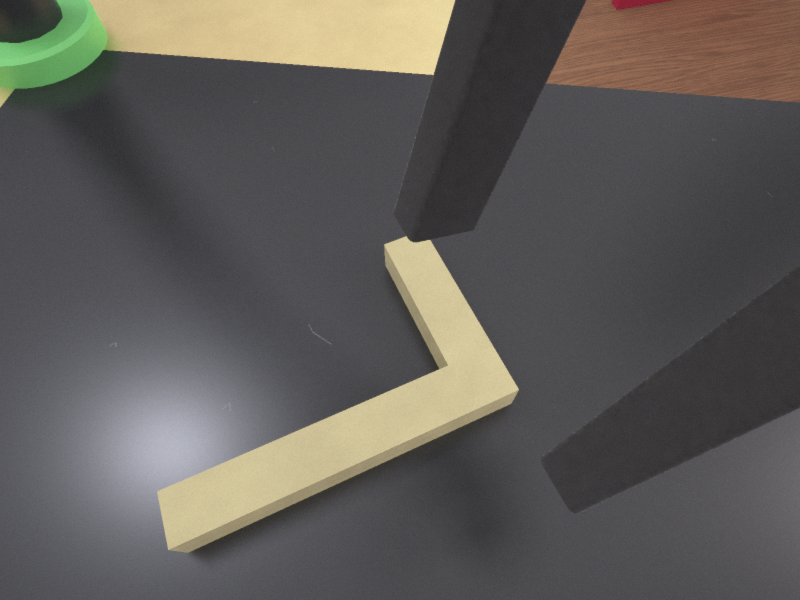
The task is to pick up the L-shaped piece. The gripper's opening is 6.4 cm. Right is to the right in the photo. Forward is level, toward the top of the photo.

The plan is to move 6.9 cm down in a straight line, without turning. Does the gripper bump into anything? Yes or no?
No
